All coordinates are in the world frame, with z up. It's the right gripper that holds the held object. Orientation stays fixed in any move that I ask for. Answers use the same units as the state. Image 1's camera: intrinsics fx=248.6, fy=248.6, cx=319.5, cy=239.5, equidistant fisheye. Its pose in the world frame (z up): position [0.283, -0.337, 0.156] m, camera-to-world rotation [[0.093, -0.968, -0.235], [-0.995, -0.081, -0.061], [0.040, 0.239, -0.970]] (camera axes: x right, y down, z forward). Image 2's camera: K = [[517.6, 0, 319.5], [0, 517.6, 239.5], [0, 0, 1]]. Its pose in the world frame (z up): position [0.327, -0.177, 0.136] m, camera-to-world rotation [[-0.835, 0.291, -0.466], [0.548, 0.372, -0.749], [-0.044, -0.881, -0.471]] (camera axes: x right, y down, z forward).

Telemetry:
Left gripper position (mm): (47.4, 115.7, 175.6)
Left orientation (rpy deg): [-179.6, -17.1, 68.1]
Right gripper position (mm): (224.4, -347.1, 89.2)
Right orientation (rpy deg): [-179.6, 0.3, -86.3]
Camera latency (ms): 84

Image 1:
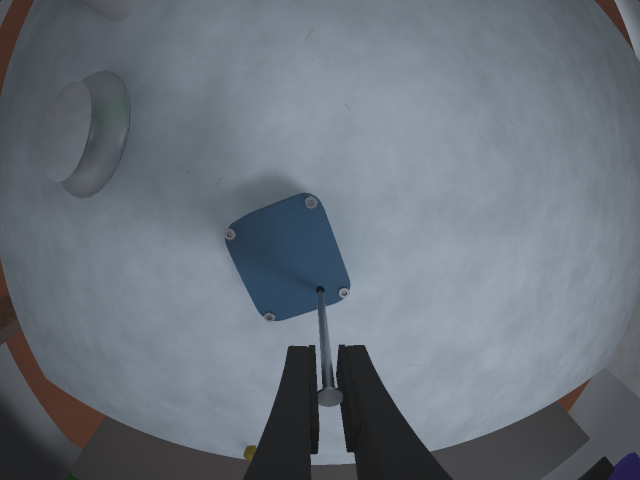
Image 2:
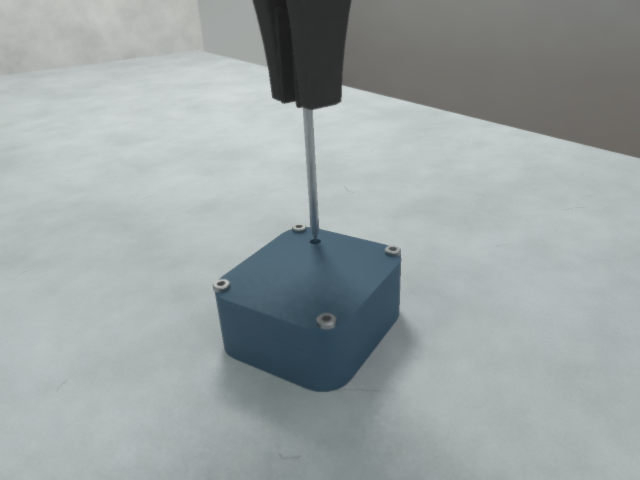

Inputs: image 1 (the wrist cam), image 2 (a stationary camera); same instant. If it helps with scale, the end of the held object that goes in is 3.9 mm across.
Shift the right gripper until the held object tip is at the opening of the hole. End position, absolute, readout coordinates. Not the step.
(224.6, -347.0, 89.0)
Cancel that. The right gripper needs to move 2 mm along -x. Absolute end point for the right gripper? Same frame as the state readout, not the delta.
(222.4, -347.1, 89.2)
